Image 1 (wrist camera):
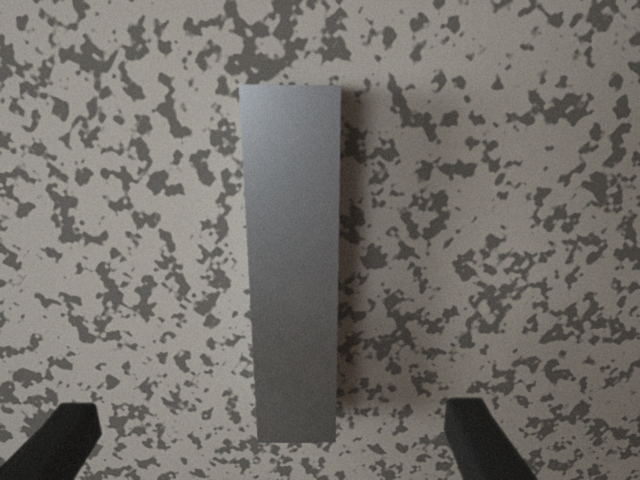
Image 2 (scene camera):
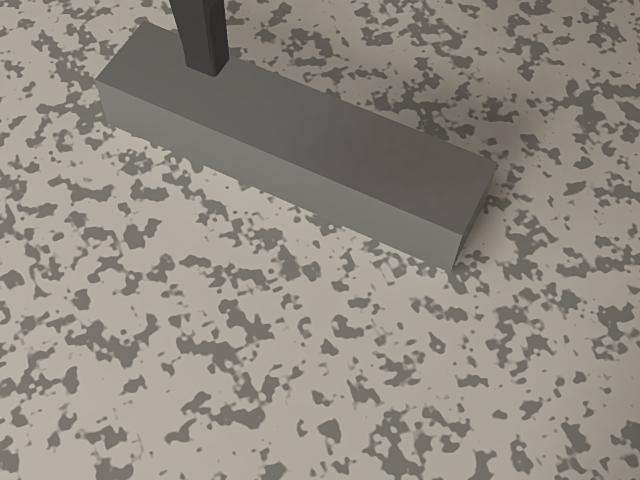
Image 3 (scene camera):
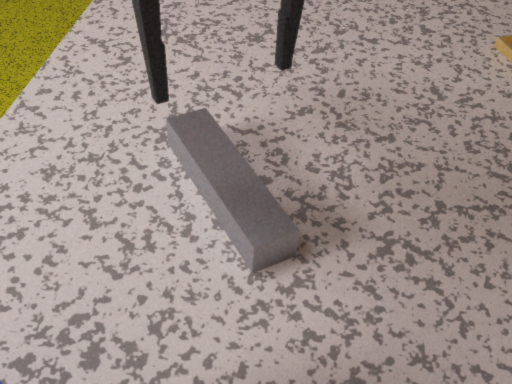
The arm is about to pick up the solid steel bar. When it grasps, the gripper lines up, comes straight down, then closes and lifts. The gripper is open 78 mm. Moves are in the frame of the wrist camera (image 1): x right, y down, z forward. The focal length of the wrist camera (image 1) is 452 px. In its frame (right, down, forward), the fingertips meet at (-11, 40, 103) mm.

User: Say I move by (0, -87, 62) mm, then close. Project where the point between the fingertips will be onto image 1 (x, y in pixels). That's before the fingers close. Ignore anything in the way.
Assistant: (291, 111)

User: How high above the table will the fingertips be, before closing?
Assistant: 15 mm

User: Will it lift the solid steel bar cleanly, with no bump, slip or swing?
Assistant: No

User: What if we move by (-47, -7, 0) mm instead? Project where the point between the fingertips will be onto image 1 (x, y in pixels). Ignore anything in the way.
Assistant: (65, 387)

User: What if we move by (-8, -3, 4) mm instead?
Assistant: (240, 398)

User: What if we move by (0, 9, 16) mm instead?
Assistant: (279, 425)

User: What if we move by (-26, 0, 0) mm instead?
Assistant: (158, 416)

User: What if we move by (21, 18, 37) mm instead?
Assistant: (352, 428)

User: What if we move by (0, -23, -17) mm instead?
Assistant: (265, 331)
